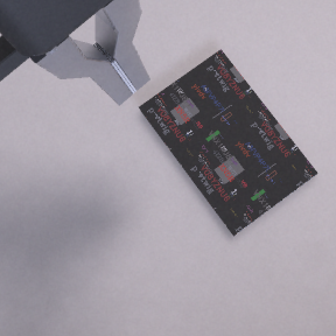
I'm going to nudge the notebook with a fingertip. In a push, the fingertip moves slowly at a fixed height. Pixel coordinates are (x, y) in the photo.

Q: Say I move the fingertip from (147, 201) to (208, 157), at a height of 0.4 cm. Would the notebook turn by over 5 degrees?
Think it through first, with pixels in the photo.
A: In the photo, it goes mostly right.
The center of mass is at (227, 141).
The push's line passes through the center of mass.
Pushing right, through the center of mass, slides it with almost no turn.
Answer: No.
